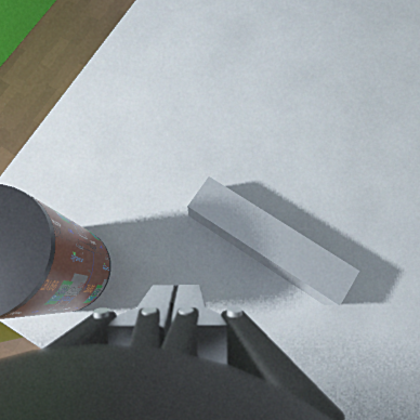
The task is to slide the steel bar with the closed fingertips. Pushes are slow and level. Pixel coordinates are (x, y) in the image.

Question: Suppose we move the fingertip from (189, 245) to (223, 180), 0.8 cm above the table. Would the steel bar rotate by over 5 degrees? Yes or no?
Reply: Yes
